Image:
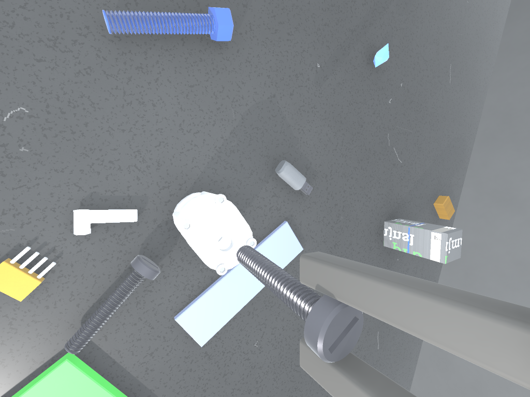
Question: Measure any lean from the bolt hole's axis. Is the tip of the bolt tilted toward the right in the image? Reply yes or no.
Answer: no

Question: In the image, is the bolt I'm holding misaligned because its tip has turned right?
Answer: No

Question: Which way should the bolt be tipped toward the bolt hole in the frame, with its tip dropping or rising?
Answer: dropping

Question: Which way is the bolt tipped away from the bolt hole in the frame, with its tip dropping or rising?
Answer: rising

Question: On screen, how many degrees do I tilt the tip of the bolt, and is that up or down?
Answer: 4°, down

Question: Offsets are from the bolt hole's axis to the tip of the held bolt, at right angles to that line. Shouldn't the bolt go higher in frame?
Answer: No
